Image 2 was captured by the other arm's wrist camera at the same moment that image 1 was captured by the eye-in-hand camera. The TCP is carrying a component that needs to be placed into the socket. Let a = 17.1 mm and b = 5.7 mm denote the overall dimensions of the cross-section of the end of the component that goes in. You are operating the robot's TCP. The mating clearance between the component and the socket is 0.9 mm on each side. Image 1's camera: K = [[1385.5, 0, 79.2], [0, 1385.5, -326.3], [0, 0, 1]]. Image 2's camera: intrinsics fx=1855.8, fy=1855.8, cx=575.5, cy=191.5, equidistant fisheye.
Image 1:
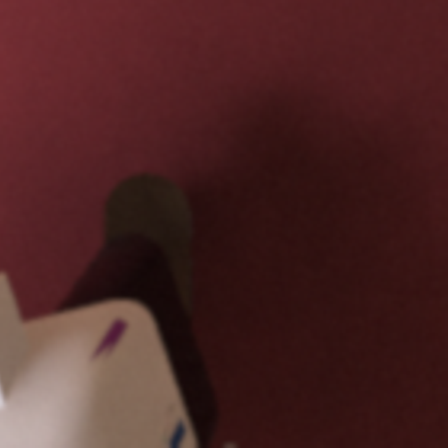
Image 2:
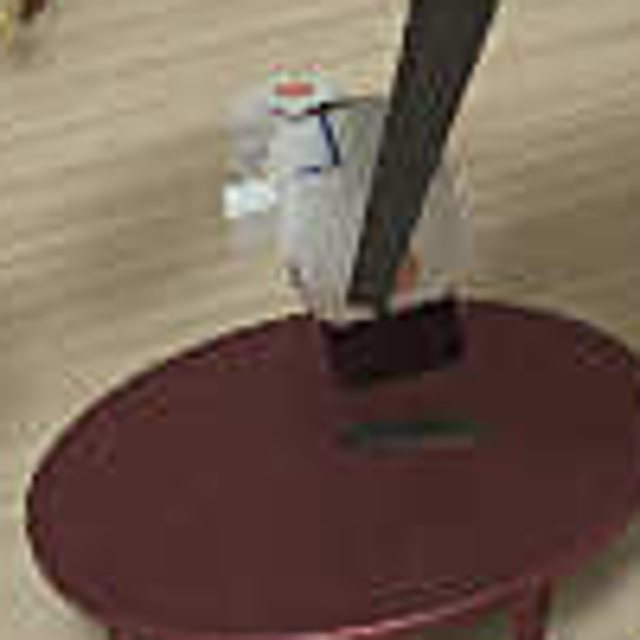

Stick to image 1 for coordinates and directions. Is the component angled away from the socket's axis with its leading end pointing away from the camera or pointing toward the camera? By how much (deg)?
toward, 2°

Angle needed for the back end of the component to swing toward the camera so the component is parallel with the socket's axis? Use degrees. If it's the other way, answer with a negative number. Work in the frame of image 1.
2

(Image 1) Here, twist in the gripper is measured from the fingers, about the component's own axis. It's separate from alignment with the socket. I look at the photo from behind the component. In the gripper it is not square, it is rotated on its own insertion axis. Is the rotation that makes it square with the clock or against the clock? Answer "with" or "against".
with

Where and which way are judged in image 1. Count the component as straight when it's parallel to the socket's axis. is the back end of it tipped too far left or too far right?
left

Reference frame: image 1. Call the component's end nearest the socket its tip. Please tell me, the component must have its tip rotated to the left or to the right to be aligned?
To the left.

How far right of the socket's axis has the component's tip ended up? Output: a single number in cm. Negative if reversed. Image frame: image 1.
0.08

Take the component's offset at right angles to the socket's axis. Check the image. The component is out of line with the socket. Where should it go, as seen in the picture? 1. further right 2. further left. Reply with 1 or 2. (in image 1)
2

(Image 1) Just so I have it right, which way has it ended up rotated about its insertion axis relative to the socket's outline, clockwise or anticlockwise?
Anticlockwise

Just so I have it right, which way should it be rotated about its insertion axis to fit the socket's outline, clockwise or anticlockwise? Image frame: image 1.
Clockwise
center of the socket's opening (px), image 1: (148, 284)
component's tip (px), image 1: (160, 334)
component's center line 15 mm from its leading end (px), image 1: (103, 435)
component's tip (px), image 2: (400, 363)
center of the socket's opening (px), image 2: (411, 434)
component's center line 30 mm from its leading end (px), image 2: (359, 173)
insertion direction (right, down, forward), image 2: [0.11, 0.92, 0.38]
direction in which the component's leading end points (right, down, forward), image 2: [0.09, 0.77, 0.64]
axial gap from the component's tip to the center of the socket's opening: 0.97 cm
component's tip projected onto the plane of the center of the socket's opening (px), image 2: (412, 431)
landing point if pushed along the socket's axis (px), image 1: (157, 285)

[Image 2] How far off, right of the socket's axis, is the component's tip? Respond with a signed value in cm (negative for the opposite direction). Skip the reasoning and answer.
0.02

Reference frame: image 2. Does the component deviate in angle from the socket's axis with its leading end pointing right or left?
right
